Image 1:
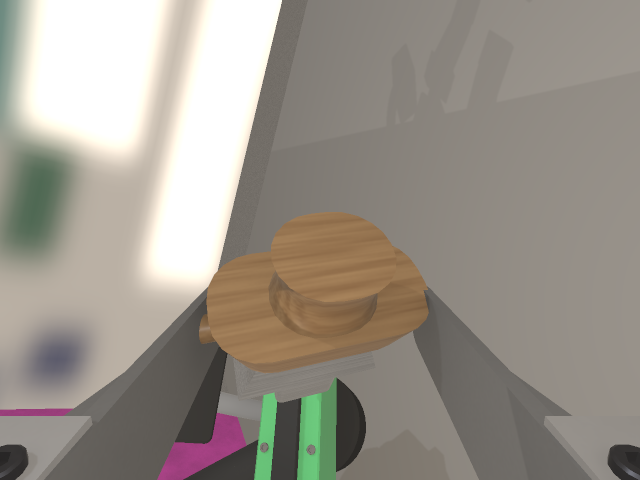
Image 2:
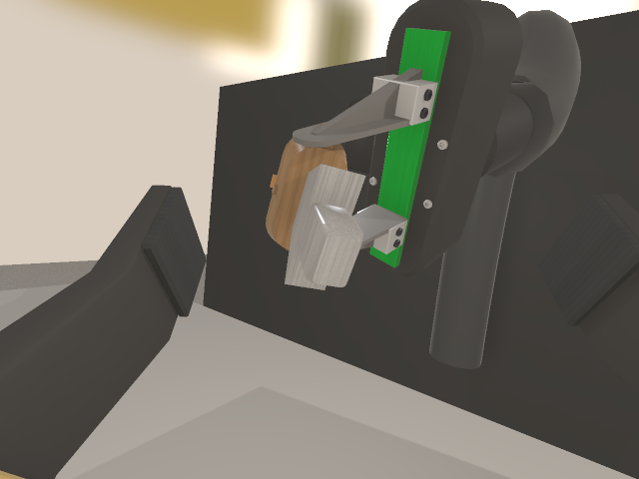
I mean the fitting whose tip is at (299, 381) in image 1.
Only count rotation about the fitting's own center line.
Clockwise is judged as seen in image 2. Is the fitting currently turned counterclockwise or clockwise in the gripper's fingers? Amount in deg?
Clockwise, 16°
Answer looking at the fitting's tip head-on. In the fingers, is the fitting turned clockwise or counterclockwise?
Clockwise
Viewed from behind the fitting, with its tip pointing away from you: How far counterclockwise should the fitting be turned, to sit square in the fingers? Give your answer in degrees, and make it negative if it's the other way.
-16
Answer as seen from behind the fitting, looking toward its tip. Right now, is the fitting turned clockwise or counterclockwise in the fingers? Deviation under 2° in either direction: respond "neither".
Counterclockwise
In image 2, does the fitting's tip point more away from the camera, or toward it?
Toward
